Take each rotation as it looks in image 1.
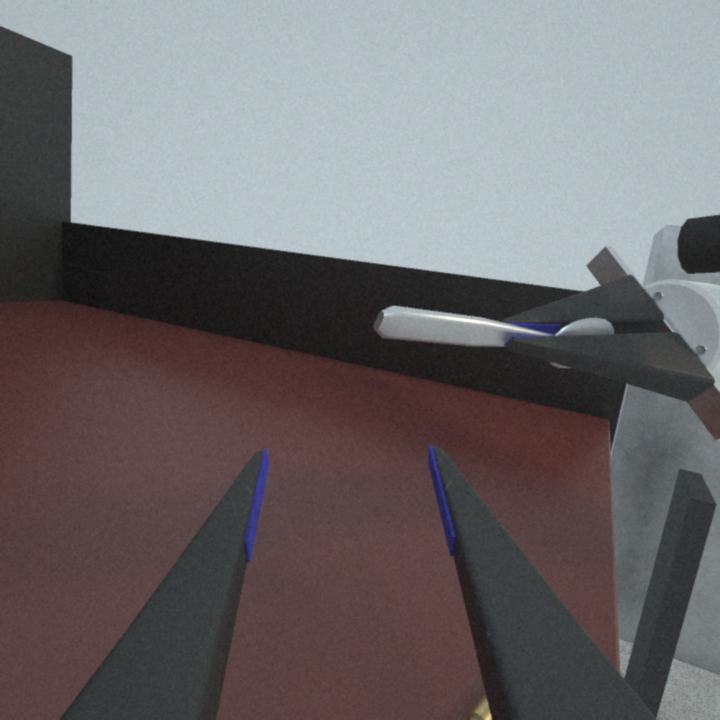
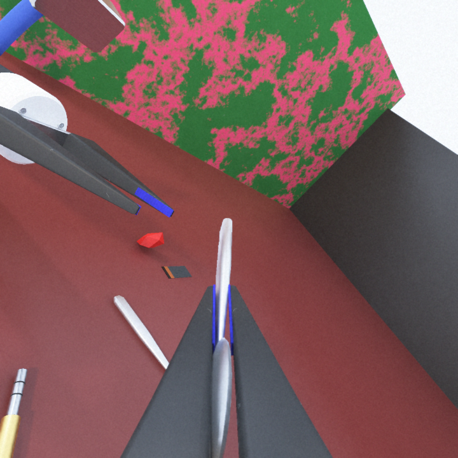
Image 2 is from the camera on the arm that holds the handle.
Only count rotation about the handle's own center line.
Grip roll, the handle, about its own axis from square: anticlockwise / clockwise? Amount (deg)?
15 degrees anticlockwise
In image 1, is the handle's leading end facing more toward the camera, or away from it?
toward
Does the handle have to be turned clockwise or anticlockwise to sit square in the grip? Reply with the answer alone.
clockwise
